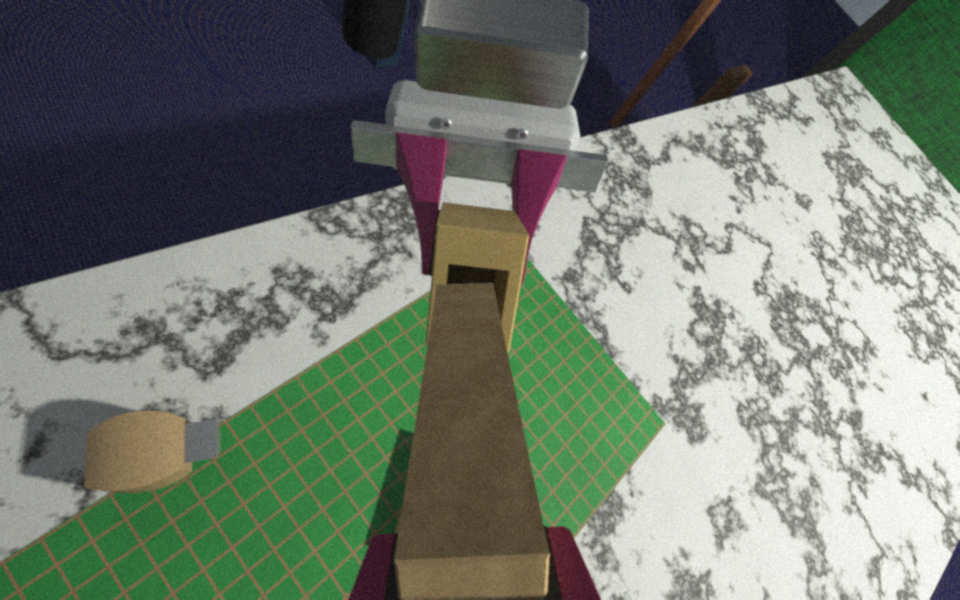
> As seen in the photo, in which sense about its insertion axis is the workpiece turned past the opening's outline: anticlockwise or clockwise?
anticlockwise
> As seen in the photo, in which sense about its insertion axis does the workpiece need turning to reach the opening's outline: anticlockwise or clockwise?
clockwise
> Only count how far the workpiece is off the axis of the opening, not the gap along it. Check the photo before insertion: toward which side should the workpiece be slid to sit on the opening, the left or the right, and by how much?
The right, 3.2 mm
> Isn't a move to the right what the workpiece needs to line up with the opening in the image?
Yes
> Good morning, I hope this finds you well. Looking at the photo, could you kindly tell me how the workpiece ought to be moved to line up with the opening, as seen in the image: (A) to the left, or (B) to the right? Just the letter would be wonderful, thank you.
B
